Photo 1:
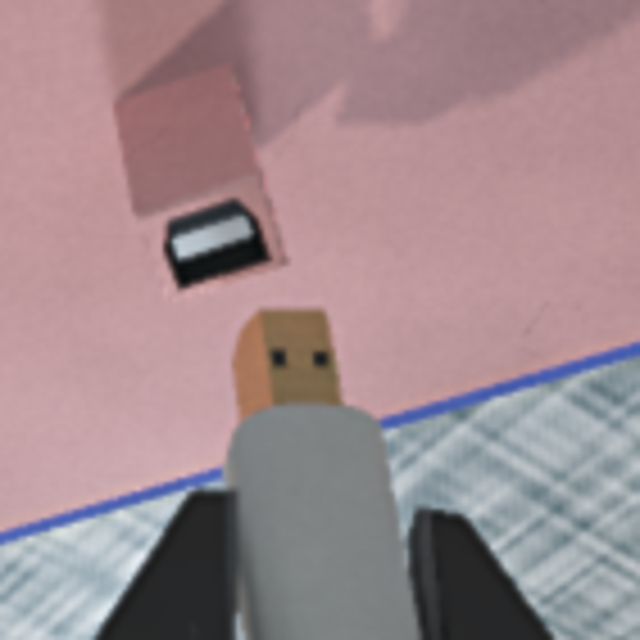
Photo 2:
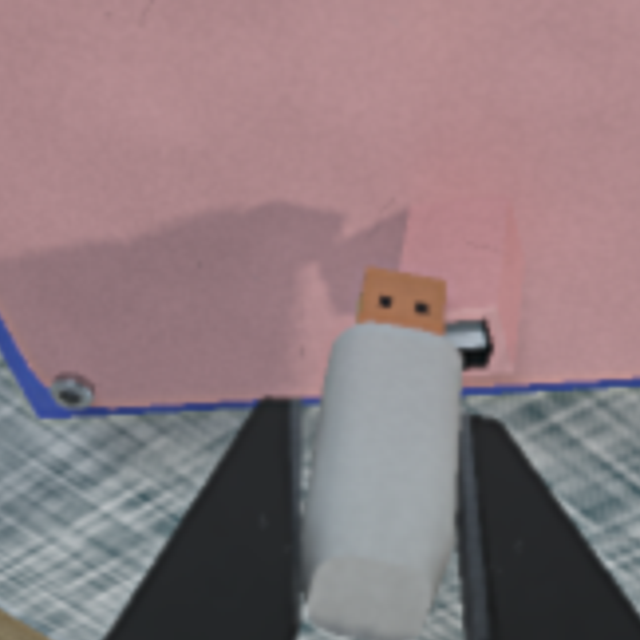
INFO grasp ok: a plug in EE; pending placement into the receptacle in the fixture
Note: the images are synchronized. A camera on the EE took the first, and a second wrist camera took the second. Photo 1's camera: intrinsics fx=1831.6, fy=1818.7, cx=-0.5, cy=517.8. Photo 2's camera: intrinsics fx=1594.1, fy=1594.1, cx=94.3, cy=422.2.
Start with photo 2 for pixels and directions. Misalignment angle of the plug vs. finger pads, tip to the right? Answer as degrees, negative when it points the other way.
+7
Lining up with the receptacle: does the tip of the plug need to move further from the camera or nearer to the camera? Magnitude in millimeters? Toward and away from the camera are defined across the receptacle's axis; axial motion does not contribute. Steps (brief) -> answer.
Photo 2: tip at (399, 300), receptacle at (452, 346)
Photo 1: tip at (284, 334), receptacle at (213, 242)
Let g be the gap along the axis, d the offset away from photo 2's camera, and s the offset to the right in photo 2
s ≈ -6.0 mm
In photo 2 it looks -3.9 mm out along the axis: 0.74 g + 0.67 d + 0.02 s = -3.9
In photo 1 it looks 9.1 mm out along the axis: 0.62 g - 0.77 d - 0.17 s = 9.1
Solving: g = 2.5 mm, d = -8.4 mm
So: 8.4 mm further
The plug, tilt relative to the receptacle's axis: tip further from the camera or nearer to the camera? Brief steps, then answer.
If it were straight, the plug would be seen about 46° from end-on
It's seen about 36° from end-on
Its tail end leans 46 - 36 = 10° nearer to the camera, so its tip points further from the camera
So: Further
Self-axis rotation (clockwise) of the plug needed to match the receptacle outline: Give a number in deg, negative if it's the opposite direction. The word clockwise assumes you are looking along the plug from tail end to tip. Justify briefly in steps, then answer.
Across its tip, its midline runs from (359, 293) to (439, 307)
Matched to the receptacle, that would run from (360, 306) to (439, 295)
So it's rolled about 23° clockwise
So: -23
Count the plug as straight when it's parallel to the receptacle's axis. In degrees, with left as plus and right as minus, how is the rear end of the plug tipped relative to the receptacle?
-2°
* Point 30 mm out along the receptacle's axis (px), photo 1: (272, 493)
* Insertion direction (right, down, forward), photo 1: [-0.06, -0.71, 0.70]
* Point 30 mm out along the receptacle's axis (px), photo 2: (421, 581)
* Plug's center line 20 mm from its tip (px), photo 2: (386, 428)
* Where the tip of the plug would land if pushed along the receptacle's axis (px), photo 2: (402, 283)
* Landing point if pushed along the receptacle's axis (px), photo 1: (279, 315)
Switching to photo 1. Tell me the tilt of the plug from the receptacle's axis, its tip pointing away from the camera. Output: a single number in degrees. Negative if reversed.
-10
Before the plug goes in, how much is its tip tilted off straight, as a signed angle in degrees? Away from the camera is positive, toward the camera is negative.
-10°
